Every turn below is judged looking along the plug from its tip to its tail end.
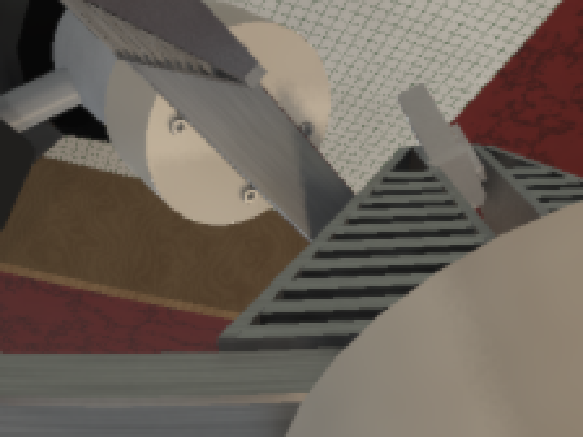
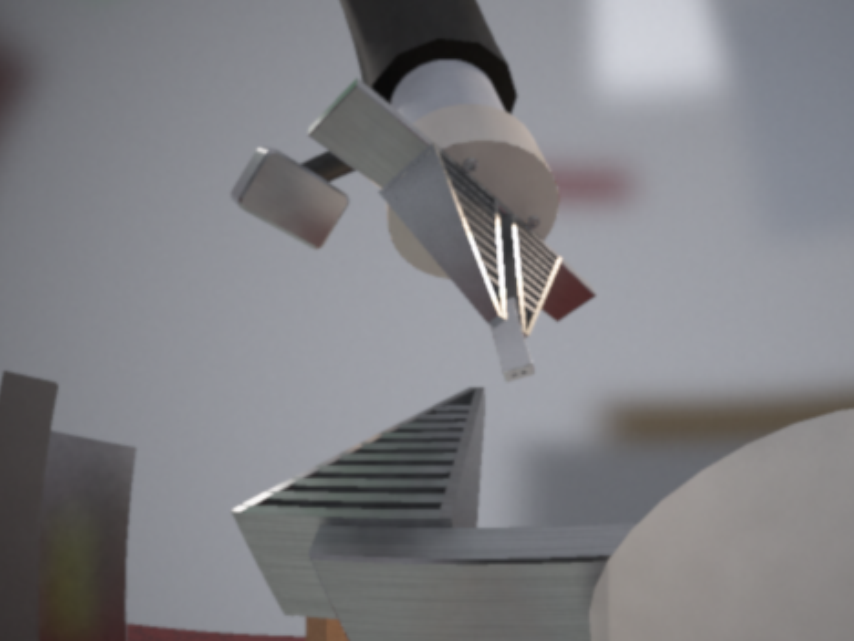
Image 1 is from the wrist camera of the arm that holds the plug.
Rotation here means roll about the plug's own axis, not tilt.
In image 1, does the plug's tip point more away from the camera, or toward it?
away
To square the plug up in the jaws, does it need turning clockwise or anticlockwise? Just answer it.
anticlockwise
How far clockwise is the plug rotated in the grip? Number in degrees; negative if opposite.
+29
